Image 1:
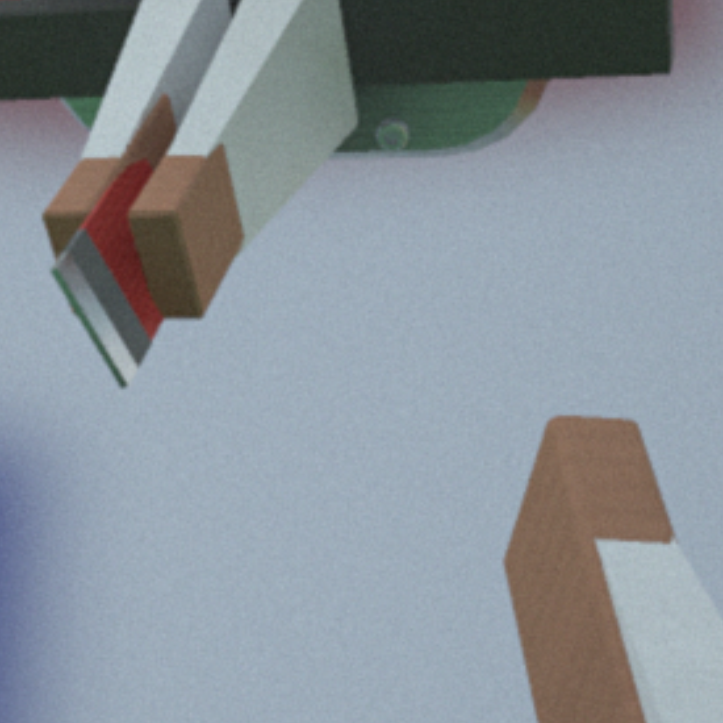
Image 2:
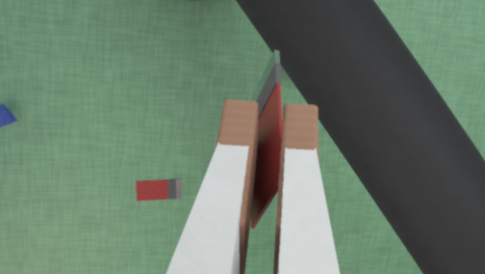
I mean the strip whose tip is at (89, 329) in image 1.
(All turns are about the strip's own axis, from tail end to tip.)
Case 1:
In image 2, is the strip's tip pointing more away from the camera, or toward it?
Away
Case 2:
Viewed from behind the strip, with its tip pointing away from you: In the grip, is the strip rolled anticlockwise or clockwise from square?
Clockwise
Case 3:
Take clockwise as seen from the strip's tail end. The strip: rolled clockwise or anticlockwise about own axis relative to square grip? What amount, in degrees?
19 deg clockwise
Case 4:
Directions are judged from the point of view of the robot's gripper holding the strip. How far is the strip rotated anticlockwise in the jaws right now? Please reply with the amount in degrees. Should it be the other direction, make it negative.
-19
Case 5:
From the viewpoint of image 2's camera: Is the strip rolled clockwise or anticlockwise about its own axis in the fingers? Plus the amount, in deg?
19 deg clockwise
